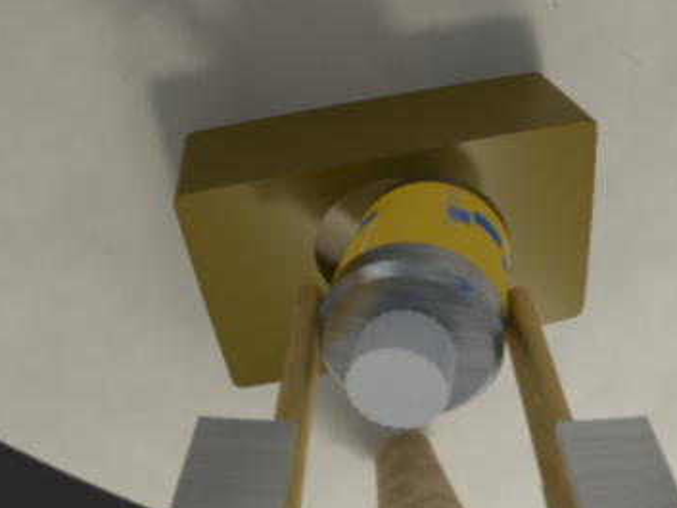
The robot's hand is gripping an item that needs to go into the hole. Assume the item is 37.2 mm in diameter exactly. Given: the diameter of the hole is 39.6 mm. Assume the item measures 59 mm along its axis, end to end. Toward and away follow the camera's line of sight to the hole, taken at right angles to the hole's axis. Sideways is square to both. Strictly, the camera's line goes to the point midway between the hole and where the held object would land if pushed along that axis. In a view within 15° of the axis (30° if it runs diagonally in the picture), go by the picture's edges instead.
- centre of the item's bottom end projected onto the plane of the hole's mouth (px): (428, 225)

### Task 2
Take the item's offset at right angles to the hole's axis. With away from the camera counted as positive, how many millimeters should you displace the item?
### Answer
1 mm

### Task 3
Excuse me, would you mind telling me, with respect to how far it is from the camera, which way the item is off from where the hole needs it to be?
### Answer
Too near the camera

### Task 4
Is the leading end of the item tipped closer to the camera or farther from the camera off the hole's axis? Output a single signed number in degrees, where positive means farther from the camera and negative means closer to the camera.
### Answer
14

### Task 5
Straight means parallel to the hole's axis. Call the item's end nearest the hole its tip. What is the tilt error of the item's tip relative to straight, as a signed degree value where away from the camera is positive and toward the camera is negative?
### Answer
+14°

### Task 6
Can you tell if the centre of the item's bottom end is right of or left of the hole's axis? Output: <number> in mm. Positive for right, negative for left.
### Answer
11

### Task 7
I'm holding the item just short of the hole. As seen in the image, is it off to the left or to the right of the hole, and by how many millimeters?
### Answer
To the right, 11 mm
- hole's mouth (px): (389, 245)
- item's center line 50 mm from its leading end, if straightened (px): (499, 381)
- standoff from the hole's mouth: 7 mm
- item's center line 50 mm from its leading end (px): (404, 361)
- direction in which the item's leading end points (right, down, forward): [0.21, -0.39, 0.90]
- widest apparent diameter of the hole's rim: 151 px
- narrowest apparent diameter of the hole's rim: 122 px
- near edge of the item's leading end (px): (416, 181)
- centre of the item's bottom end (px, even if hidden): (435, 240)
